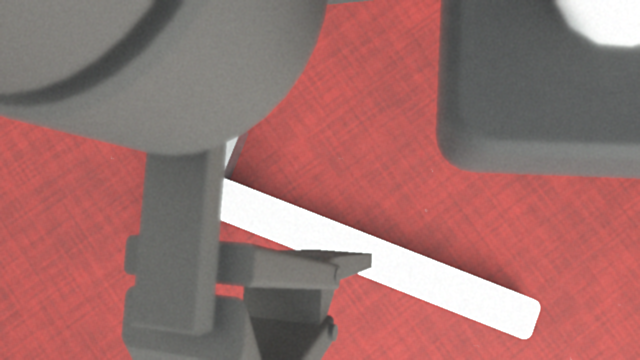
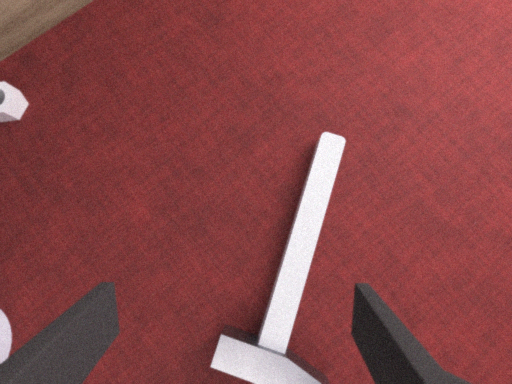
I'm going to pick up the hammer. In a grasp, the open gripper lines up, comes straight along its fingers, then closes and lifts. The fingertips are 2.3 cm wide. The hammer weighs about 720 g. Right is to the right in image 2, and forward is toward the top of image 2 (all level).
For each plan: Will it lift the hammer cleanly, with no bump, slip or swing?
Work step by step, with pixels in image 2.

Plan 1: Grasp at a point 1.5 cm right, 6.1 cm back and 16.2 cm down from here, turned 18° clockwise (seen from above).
Open fingertips: [218, 311] and [310, 344]
Their height above the table: 2.1 cm
Way in: clear.
The fingers overlap it by 0.6 cm from their tips.
Width at the pads: 2.6 cm
Once gripped, the pads press on it head-on.
Weight: about 720 g
Center of mass: [267, 344]
The pads can hold that.
Answer: Yes
